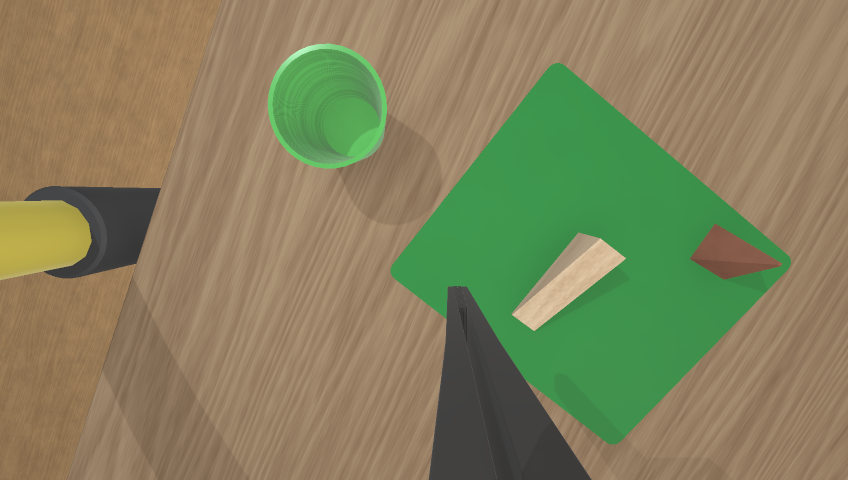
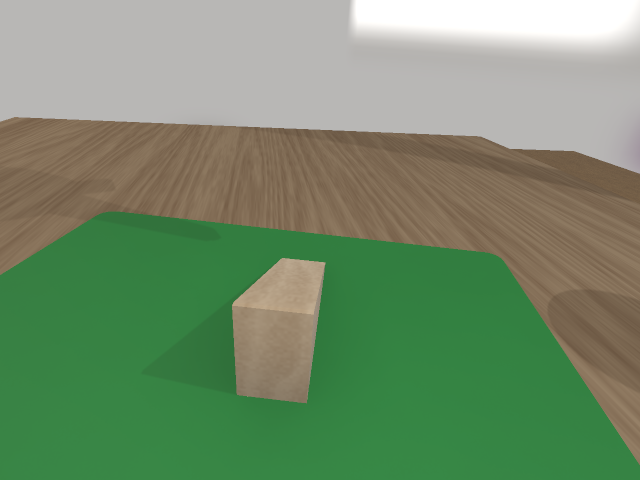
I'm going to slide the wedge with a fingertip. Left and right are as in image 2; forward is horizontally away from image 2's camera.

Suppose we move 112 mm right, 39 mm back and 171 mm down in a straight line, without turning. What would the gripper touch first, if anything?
The cup
